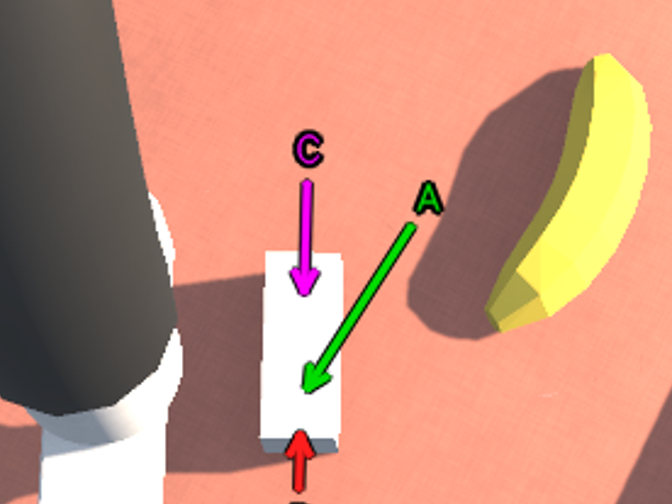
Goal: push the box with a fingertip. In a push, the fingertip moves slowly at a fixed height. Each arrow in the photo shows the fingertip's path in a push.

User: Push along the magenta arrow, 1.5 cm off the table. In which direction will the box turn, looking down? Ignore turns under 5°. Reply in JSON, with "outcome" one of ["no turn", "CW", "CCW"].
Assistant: {"outcome": "no turn"}
